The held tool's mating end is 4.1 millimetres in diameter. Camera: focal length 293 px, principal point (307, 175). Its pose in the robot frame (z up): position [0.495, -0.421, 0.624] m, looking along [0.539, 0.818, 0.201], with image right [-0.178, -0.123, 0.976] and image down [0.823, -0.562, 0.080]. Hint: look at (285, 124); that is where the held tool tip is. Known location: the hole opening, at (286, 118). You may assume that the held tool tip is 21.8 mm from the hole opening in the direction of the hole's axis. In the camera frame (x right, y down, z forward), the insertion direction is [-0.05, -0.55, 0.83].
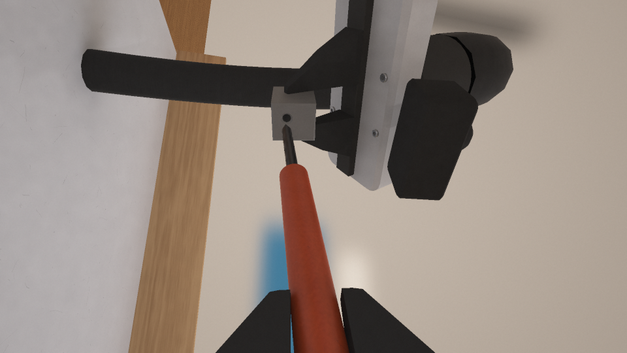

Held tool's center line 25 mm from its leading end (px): (290, 152)
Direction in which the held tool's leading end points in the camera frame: [-0.13, -0.55, 0.83]
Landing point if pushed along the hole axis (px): (286, 107)
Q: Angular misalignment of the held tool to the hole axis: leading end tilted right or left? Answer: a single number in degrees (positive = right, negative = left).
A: -4.3
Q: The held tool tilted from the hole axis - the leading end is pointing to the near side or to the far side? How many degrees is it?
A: 0.4 degrees to the far side
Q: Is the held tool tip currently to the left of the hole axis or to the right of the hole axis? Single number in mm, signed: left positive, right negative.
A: 0
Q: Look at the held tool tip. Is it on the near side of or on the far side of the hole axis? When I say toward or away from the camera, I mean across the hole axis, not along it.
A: Near side
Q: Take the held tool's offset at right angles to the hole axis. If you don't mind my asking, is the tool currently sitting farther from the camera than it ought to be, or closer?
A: closer
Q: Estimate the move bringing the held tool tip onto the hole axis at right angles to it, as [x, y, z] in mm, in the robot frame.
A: [6.2, -0.1, 1.1]
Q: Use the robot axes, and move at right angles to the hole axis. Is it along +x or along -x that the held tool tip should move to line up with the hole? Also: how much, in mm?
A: 6 mm +x
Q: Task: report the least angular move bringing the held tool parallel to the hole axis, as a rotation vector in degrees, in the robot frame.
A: [4, 0, 1]
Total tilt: 4.3 degrees
